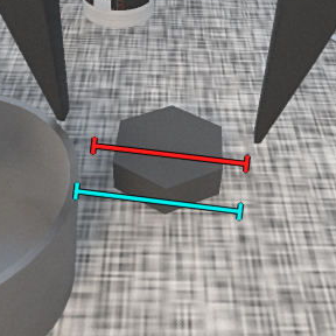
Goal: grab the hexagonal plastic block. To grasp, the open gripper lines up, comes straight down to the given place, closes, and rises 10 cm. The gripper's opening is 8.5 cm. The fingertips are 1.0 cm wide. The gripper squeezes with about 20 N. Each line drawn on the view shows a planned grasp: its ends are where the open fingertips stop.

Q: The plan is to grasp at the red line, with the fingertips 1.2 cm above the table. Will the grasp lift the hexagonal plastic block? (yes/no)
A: yes
